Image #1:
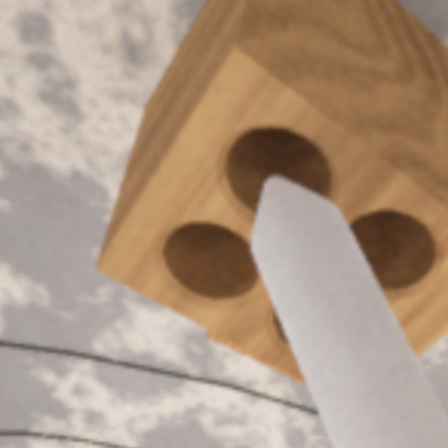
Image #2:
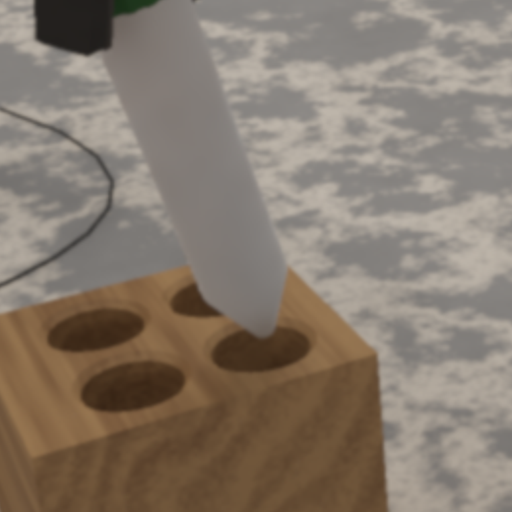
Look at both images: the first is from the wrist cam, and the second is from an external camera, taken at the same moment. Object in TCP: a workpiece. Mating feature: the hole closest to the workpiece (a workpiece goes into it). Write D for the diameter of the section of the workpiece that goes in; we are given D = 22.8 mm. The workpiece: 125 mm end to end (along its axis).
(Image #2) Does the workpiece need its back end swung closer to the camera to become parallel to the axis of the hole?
No
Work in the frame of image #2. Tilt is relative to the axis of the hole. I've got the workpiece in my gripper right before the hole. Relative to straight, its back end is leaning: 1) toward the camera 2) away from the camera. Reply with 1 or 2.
1
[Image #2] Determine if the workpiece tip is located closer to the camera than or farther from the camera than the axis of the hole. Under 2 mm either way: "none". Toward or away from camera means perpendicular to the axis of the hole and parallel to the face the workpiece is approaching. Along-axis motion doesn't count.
none
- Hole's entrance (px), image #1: x=278, y=181
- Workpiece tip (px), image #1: x=275, y=186
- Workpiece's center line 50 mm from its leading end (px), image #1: x=339, y=323
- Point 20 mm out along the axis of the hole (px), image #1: x=270, y=234
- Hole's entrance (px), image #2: x=260, y=343
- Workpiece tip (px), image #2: x=264, y=329
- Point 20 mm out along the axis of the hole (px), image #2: x=253, y=275
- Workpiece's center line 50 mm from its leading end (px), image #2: x=211, y=194
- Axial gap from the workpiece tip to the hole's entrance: 4 mm
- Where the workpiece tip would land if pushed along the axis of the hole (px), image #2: x=265, y=344
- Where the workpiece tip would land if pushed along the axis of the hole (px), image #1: x=277, y=175
